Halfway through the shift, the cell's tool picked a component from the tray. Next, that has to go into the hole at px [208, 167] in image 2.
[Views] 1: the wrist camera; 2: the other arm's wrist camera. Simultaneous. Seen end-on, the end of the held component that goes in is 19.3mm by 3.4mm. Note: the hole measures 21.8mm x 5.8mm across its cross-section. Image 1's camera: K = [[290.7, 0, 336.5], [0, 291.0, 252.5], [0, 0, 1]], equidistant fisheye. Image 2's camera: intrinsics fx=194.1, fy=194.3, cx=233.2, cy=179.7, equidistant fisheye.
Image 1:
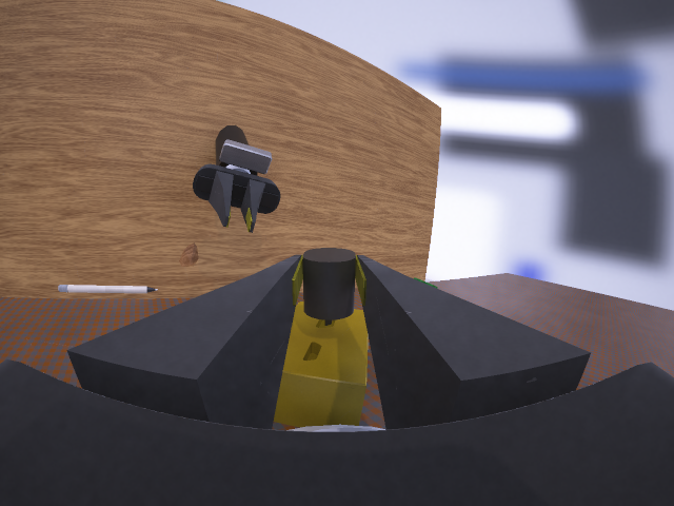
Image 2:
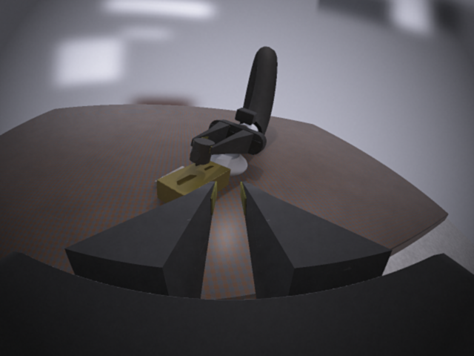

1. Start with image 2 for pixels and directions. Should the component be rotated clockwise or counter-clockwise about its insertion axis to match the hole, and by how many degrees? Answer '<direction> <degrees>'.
clockwise 6
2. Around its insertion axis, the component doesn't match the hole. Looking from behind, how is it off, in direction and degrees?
Counter-clockwise by 6°
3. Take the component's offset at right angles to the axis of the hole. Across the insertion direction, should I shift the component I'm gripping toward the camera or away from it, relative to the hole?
I should shift it away from the camera.
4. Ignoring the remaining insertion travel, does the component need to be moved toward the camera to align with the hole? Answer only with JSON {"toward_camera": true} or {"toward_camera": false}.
{"toward_camera": false}
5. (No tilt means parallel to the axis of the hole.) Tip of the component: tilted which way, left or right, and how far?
8° to the left
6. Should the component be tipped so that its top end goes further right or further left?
left
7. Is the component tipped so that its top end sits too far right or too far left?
right
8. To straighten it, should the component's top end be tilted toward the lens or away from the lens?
Toward the lens, 3 degrees.
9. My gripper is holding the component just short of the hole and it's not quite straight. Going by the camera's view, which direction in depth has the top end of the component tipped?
Away from the camera
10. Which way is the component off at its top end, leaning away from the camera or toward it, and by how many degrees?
Away from the camera, 3°
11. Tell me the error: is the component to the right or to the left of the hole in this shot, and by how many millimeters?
To the left, 15.0 millimeters
